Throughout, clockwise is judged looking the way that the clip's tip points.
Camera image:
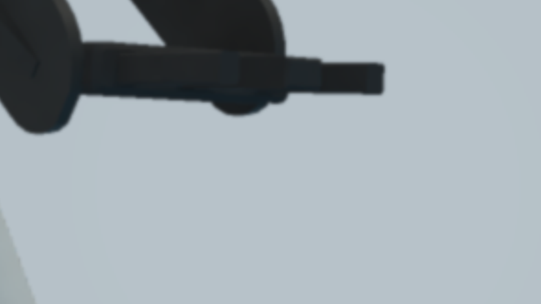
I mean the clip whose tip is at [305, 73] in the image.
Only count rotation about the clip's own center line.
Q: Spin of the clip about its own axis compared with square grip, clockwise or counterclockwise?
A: counterclockwise
